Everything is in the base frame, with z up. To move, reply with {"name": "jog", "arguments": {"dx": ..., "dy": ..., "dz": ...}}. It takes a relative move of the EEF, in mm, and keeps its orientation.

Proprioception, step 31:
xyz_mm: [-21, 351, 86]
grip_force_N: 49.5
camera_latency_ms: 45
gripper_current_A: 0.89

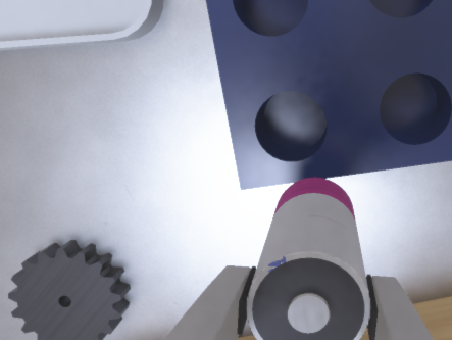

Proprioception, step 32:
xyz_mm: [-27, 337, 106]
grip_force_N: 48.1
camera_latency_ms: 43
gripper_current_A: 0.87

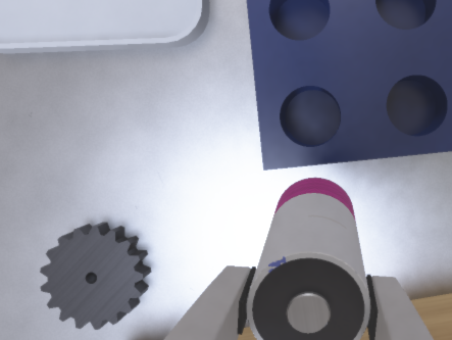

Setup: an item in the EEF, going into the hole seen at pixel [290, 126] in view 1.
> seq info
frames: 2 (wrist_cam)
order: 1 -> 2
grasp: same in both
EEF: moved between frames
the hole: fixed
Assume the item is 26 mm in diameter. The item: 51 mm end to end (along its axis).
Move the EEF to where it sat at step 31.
{"name": "jog", "arguments": {"dx": 6, "dy": 14, "dz": -20}}

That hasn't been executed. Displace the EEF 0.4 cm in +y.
{"name": "jog", "arguments": {"dx": 0, "dy": 4, "dz": 0}}
